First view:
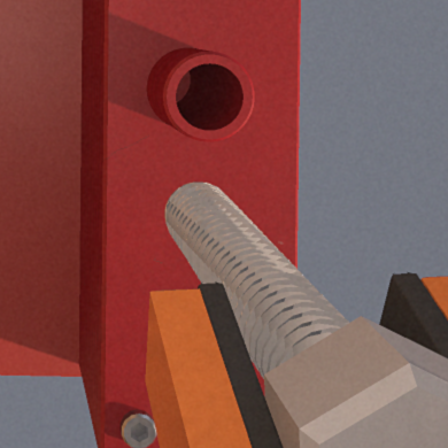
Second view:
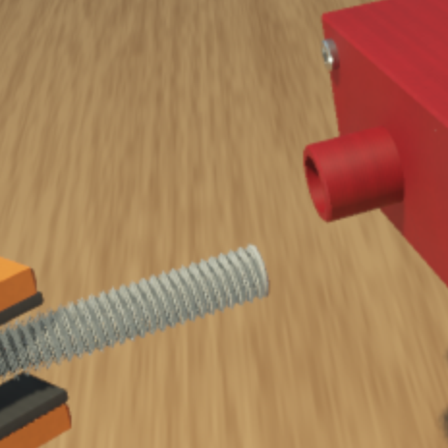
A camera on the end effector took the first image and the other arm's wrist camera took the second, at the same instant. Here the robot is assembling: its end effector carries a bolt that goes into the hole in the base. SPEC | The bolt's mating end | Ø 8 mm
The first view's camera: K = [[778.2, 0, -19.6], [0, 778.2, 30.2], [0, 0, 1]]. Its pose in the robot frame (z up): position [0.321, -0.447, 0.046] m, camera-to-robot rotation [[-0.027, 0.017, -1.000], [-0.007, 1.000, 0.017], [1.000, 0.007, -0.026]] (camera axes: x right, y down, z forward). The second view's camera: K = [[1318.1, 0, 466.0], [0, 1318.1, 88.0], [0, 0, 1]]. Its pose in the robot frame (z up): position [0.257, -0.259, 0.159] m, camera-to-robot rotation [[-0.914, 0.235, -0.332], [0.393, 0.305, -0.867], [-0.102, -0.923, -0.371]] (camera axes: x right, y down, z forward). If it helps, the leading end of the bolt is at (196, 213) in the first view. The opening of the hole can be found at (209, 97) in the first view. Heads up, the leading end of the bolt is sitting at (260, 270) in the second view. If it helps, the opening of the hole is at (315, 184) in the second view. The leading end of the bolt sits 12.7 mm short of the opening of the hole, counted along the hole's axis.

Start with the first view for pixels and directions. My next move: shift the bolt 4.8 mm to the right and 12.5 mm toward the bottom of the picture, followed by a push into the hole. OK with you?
Not yet. That move goes the wrong way. Tilt the bolt's tail end 4° toward the top of the picture, pivoting on its tip. Move the bolt 4.8 mm to the right and 12.5 mm toward the top of the picture. Then push it straight in.
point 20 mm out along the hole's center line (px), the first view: (258, 115)
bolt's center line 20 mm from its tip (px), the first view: (251, 282)
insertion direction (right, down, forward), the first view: [0.03, -0.02, 1.00]
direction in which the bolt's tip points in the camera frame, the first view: [0.02, -0.09, 1.00]
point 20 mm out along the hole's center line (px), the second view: (184, 219)
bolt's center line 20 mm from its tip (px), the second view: (120, 315)
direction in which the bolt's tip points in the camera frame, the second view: [0.88, -0.25, 0.40]
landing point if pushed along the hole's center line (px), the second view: (345, 245)
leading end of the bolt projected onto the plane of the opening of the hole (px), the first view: (173, 189)

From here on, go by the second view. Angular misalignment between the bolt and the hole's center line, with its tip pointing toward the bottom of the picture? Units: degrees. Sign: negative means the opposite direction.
-2

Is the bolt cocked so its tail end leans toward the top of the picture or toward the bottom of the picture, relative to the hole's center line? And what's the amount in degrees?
2° down
